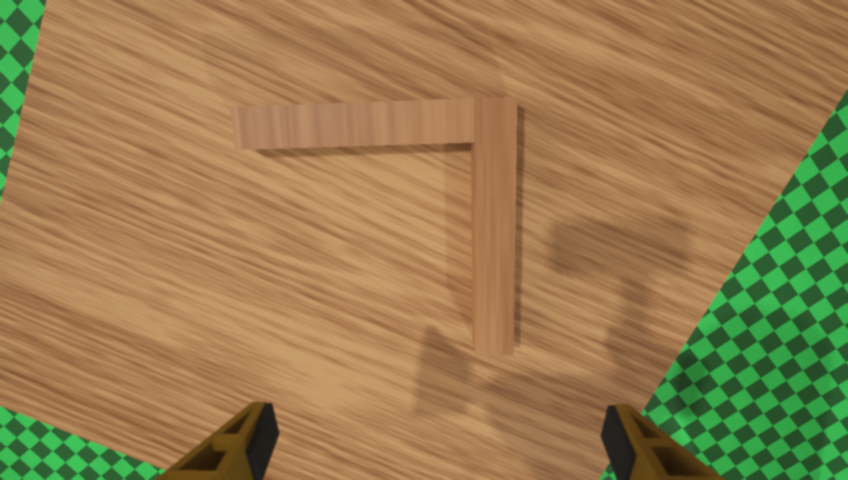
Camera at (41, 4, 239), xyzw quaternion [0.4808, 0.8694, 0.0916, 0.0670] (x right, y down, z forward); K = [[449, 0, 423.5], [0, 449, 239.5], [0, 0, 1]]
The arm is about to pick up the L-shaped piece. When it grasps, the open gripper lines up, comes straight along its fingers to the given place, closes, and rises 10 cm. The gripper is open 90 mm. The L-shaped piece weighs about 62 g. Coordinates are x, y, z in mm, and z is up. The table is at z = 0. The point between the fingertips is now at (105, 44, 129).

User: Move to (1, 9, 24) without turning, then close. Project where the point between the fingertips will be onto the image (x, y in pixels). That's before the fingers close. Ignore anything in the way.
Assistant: (495, 65)

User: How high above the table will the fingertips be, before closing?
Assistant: 24 mm

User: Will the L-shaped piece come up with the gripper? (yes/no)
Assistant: no

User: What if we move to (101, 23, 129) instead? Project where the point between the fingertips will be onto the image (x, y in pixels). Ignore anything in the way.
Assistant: (379, 369)

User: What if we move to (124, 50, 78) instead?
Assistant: (424, 382)
